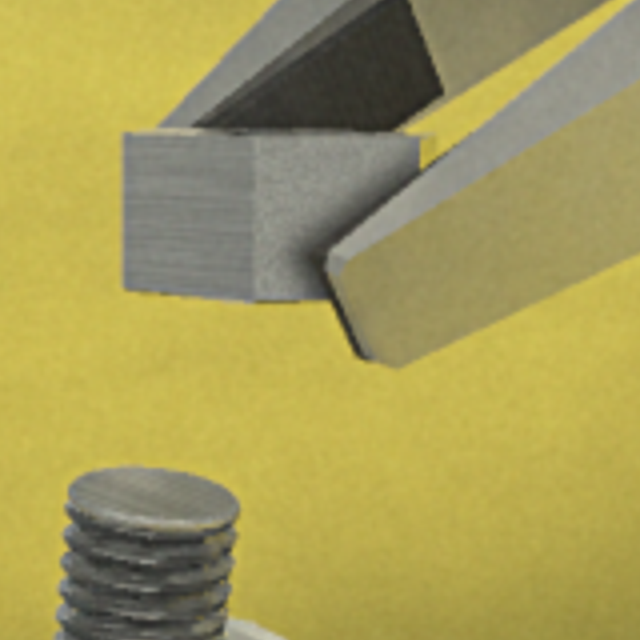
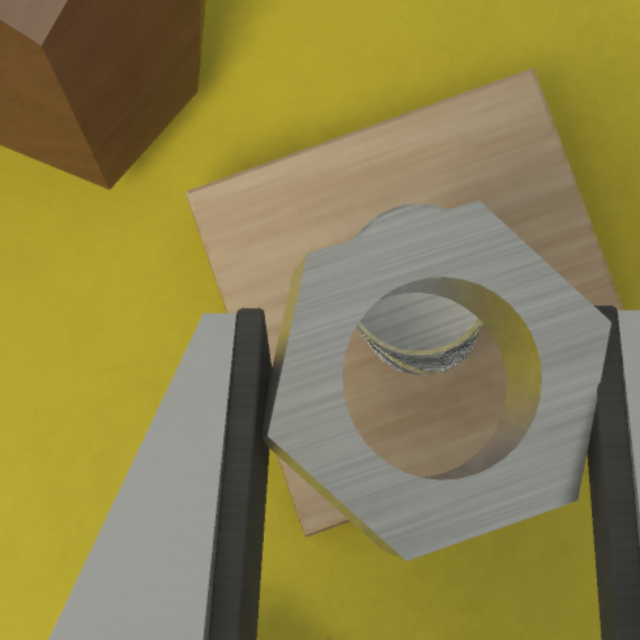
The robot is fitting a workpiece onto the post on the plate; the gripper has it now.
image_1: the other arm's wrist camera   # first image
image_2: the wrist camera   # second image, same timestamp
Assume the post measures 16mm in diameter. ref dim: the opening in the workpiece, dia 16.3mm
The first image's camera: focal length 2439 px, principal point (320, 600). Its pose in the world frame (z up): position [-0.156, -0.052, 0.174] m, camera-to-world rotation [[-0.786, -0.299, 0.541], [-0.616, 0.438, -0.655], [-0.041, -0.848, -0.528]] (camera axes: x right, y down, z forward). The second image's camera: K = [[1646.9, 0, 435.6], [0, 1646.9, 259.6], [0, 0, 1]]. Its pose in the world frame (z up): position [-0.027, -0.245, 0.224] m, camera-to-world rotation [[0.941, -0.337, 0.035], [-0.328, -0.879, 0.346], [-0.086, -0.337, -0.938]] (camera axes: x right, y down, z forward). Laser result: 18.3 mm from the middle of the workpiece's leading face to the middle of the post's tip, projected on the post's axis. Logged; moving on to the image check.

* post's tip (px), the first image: (154, 492)
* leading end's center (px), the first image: (282, 288)
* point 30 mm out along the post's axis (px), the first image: (187, 157)
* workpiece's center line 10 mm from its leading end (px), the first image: (283, 174)
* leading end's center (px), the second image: (416, 384)
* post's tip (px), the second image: (418, 278)
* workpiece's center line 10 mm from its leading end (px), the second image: (435, 379)
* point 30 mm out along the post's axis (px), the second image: (414, 245)
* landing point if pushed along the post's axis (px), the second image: (418, 389)
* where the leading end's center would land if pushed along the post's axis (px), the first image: (259, 483)
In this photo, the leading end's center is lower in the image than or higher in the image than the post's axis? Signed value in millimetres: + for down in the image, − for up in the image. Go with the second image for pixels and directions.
11.0
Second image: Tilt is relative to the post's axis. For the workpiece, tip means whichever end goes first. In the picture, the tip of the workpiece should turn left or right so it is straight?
right
